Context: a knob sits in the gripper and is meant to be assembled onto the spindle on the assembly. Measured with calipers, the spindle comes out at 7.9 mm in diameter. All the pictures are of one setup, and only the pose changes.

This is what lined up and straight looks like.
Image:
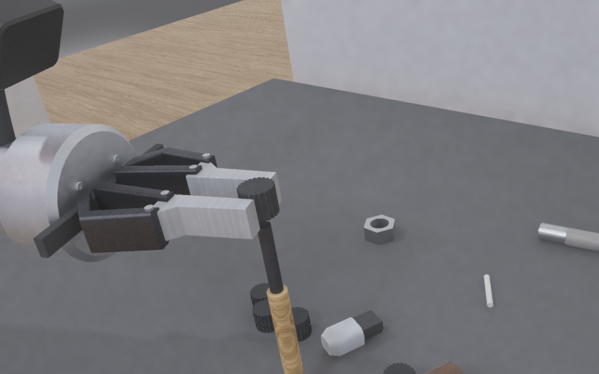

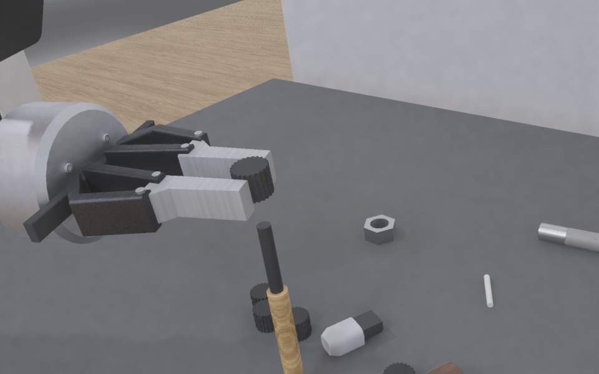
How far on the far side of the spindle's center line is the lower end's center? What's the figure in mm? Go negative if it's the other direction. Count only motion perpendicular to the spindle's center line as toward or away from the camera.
-1.2
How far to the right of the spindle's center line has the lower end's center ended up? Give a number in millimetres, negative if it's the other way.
-0.8

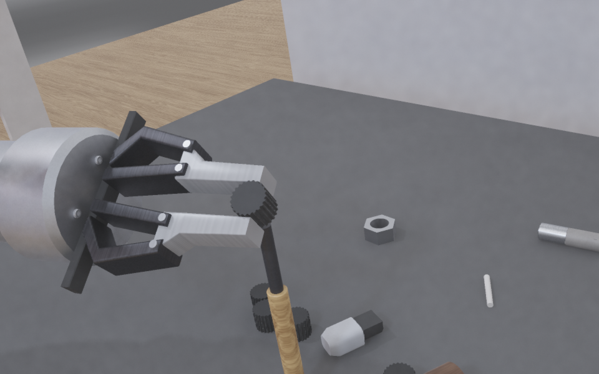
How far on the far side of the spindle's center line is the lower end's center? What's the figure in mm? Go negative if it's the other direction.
0.0
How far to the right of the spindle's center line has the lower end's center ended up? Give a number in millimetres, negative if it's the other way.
-0.1

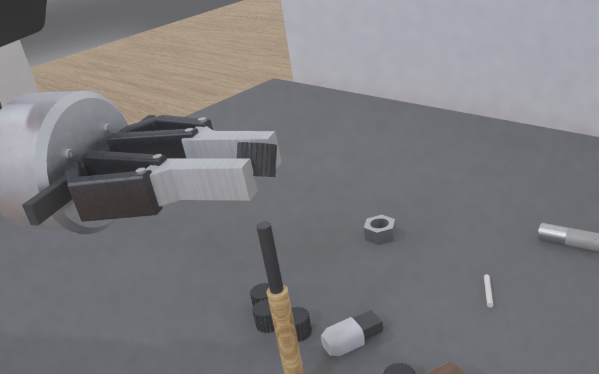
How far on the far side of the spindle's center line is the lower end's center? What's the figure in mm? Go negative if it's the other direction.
-4.5
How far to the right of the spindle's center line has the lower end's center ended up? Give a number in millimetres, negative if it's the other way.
1.0

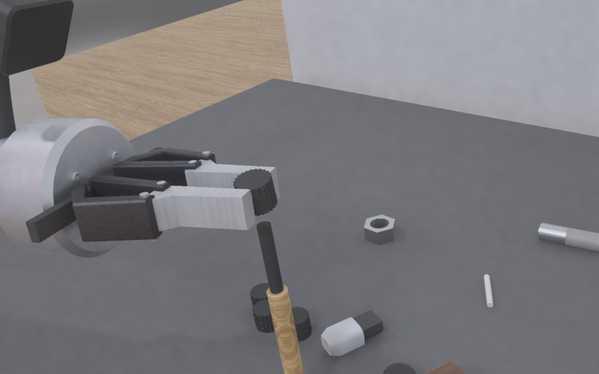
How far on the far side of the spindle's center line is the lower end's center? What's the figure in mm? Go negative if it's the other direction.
0.1
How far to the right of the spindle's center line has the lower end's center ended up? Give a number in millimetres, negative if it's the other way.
-0.1
